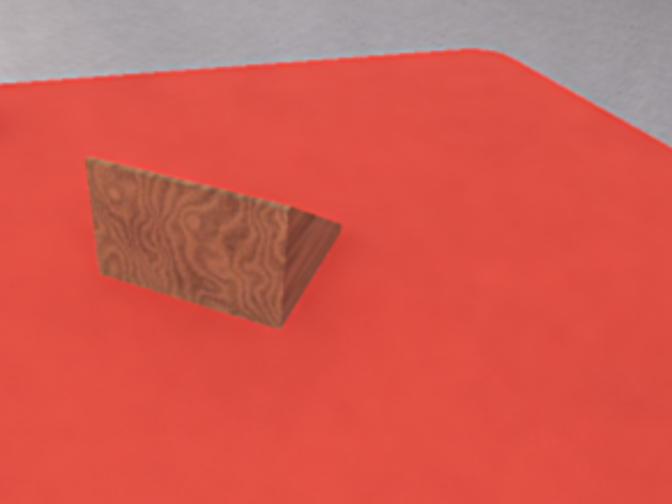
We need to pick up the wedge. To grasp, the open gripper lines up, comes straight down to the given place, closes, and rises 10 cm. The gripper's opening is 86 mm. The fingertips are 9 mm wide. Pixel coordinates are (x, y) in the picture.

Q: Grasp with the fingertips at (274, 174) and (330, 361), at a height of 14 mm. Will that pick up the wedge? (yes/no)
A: no
